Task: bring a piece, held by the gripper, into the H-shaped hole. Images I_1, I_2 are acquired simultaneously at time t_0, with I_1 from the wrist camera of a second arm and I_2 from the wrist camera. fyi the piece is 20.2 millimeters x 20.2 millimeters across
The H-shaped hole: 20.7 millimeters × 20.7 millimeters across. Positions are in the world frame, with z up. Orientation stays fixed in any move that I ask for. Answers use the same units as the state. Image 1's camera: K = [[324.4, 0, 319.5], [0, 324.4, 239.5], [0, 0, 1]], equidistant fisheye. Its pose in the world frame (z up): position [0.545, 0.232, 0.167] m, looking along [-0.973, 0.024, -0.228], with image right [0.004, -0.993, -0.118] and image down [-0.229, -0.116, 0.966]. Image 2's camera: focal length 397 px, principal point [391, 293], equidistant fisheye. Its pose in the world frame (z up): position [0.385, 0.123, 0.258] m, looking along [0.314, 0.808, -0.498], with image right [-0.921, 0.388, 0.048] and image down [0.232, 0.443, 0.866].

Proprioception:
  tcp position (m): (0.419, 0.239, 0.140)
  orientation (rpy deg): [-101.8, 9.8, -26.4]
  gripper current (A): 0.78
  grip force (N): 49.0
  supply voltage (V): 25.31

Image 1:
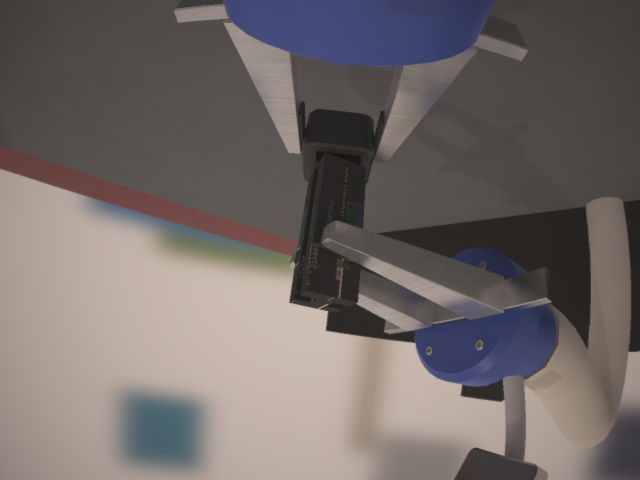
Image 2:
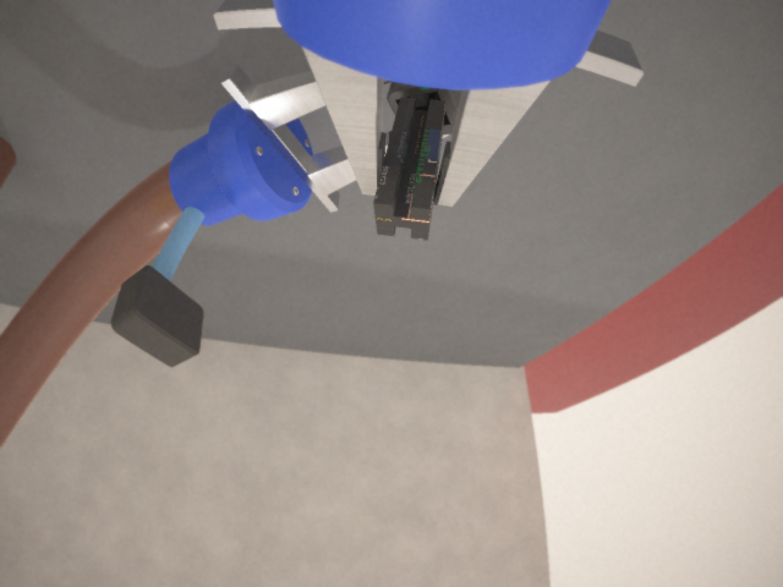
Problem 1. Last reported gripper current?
0.78 A
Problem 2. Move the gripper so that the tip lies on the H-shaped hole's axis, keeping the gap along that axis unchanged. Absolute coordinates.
(0.419, 0.239, 0.140)
